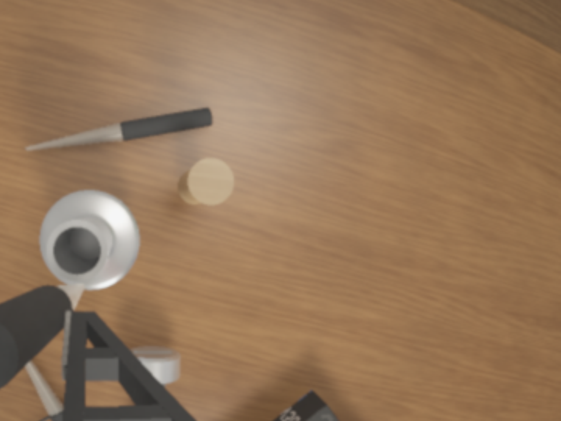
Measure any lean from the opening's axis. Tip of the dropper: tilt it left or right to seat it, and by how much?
Left by 3°
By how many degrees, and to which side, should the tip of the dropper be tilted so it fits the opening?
3° to the left
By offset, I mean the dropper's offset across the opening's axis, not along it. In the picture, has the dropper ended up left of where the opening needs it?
No
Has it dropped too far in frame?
Yes
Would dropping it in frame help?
No
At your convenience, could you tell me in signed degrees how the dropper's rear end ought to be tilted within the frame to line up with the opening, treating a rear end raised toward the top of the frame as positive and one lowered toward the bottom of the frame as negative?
-3°
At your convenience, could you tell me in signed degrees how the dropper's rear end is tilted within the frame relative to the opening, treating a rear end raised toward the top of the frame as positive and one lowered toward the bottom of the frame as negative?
+3°
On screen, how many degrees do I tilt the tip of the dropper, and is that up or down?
3°, up
